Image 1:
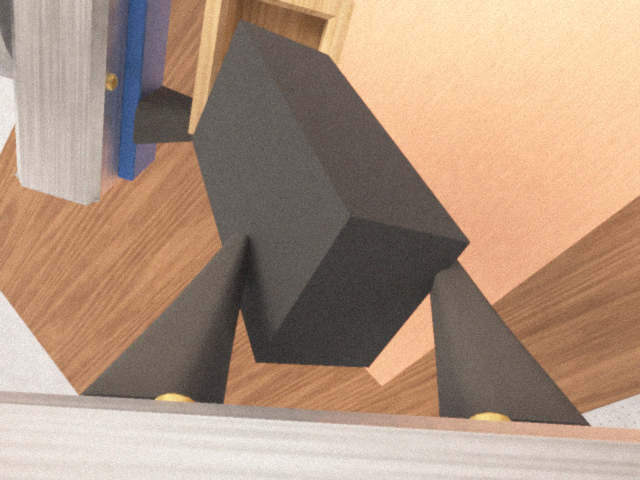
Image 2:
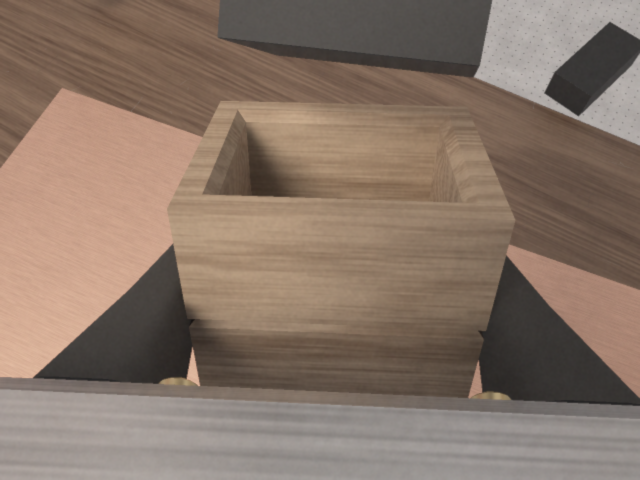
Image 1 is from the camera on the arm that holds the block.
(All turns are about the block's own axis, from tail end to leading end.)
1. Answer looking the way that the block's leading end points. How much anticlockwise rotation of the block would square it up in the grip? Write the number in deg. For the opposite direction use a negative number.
28

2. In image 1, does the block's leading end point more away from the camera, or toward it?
away

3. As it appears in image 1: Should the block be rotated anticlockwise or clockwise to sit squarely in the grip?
anticlockwise

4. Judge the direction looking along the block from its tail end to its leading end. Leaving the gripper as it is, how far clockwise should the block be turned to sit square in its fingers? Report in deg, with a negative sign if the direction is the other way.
-28

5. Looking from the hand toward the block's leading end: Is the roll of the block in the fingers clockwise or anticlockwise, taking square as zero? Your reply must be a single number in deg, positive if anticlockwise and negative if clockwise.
-28
